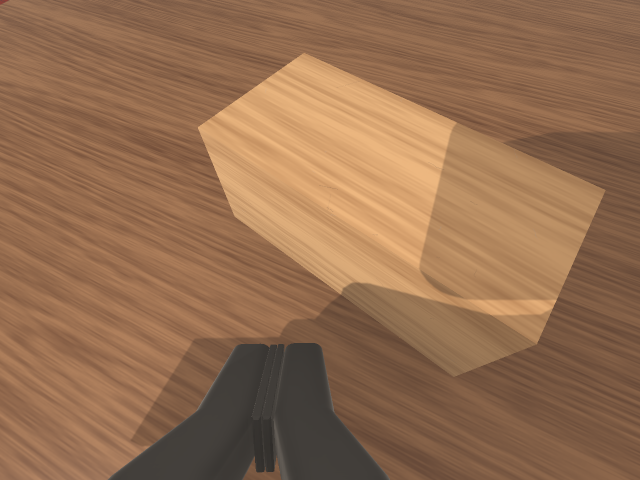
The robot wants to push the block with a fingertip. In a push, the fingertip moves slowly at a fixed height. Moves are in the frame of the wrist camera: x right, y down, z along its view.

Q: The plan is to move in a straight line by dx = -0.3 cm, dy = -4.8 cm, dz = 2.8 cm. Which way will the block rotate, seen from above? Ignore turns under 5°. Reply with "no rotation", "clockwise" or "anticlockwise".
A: clockwise
